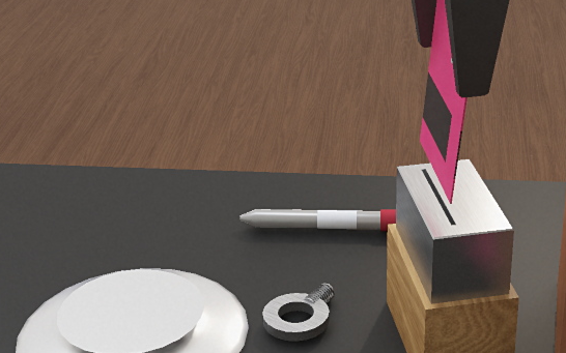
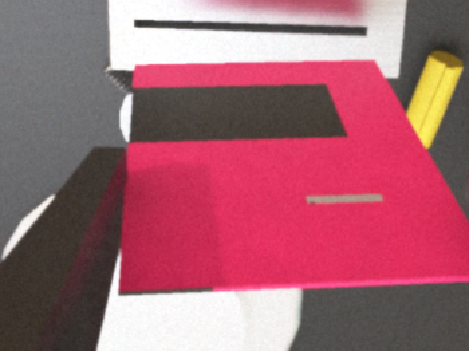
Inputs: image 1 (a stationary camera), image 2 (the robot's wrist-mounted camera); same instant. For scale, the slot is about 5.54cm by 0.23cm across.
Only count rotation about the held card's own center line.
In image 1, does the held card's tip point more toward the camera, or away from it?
away
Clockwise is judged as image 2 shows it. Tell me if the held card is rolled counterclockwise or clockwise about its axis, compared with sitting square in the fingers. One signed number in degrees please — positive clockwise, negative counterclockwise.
0
